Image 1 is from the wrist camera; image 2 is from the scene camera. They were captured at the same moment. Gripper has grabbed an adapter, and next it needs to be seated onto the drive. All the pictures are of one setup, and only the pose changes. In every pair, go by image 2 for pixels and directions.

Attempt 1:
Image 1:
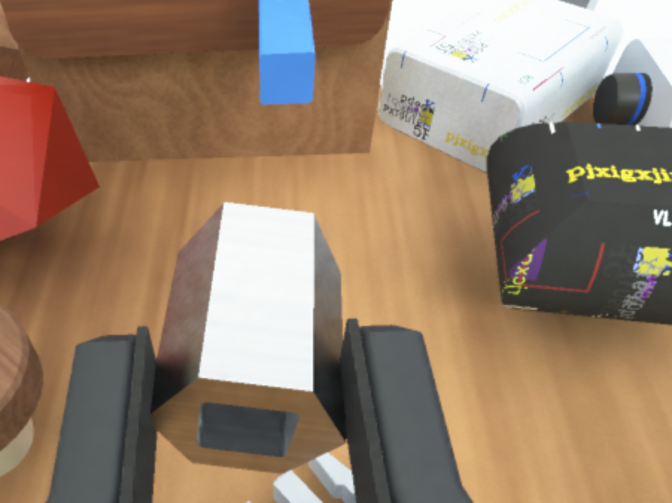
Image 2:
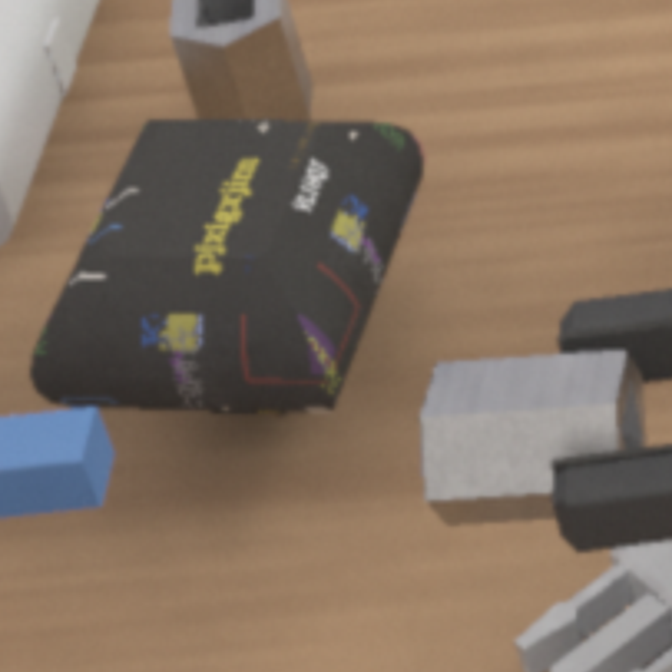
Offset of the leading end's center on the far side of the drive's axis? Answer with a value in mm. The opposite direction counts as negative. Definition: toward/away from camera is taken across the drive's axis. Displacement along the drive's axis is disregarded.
-3.9

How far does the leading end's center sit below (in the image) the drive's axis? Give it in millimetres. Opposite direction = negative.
+3.3
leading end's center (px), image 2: [439, 444]
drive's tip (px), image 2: [98, 456]
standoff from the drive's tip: 44.7 mm

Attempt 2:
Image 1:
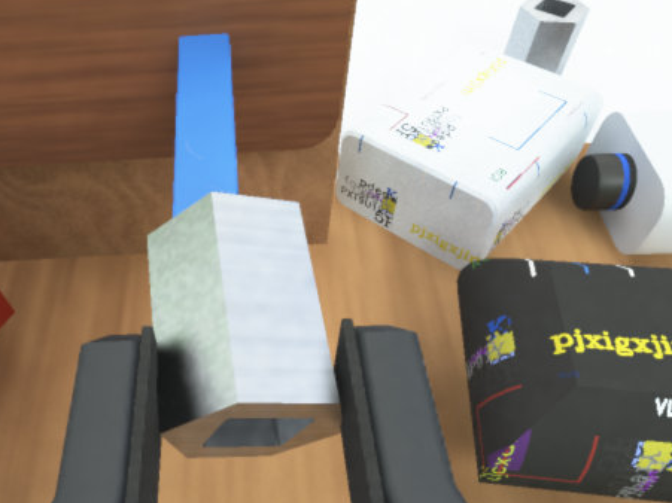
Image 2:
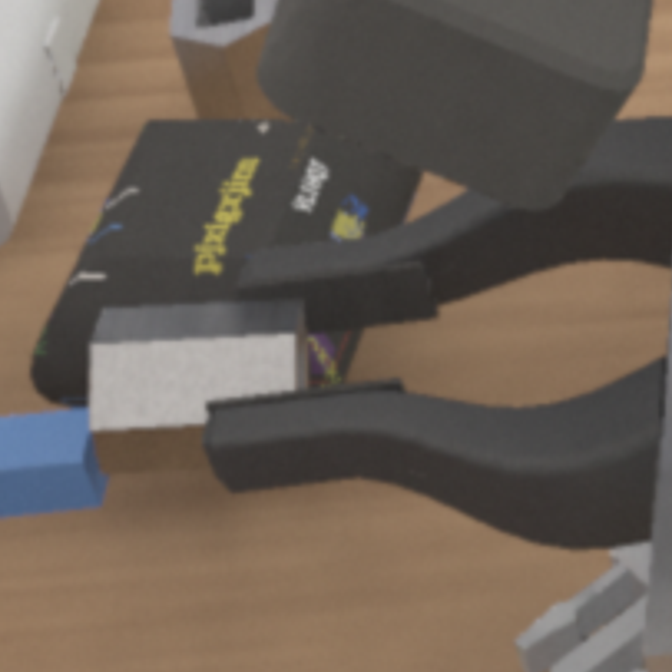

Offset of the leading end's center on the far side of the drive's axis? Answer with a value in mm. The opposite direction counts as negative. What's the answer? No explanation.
-3.9

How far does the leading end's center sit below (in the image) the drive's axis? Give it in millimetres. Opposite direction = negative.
-8.3
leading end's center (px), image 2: [100, 391]
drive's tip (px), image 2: [98, 456]
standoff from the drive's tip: 1.9 mm
